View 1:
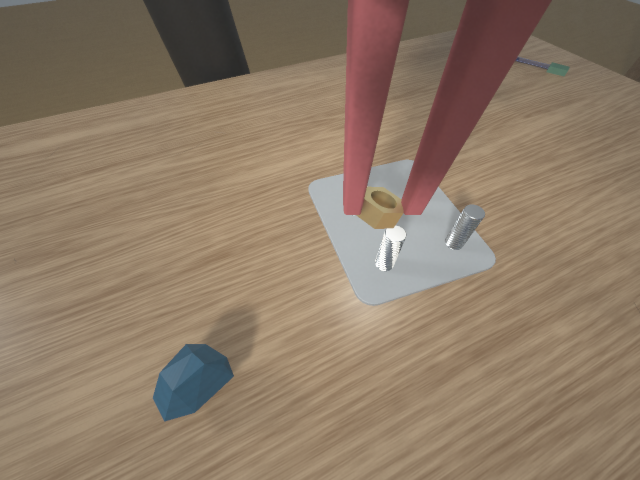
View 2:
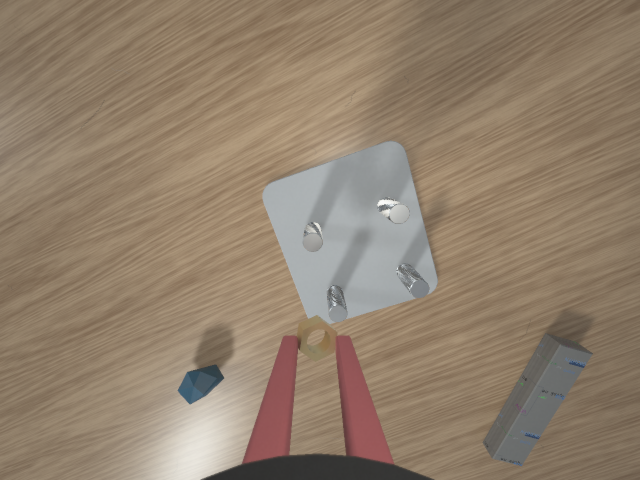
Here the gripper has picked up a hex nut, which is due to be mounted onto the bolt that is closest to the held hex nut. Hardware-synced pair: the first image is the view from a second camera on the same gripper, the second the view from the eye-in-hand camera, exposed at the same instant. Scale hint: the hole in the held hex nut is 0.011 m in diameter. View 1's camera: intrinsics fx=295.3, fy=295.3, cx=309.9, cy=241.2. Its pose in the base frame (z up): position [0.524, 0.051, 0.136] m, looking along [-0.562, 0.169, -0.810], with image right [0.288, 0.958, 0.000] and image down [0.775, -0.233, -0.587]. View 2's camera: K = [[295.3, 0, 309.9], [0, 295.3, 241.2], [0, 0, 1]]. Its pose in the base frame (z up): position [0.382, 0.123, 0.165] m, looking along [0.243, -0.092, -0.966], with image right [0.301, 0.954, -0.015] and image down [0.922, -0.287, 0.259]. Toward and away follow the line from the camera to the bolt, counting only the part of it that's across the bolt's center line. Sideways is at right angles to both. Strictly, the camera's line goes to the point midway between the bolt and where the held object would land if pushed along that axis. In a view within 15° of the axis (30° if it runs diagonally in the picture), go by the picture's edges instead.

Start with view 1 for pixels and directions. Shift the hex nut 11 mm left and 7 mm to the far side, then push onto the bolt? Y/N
No. That move goes the wrong way. Tilt the hex nut's back end 12° left and 15° to the near side, pivoting on its leading end. Move the hex nut 11 mm right and 7 mm to the far side. Then slide it straight on.
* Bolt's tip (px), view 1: (395,233)
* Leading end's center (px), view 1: (374,215)
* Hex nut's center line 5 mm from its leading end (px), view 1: (380,206)
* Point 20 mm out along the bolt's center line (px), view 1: (407,202)
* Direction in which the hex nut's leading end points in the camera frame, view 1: [-0.28, 0.69, 0.67]
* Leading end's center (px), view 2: (313,333)
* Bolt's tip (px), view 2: (338,314)
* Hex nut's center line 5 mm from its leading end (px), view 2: (316,338)
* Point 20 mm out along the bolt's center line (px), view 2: (341,336)
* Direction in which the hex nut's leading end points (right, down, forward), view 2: [-0.27, -0.09, 0.96]
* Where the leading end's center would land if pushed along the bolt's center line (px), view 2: (313,318)
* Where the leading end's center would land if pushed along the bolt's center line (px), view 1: (369,236)
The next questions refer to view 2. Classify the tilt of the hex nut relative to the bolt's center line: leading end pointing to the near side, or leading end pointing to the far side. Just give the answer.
Far side
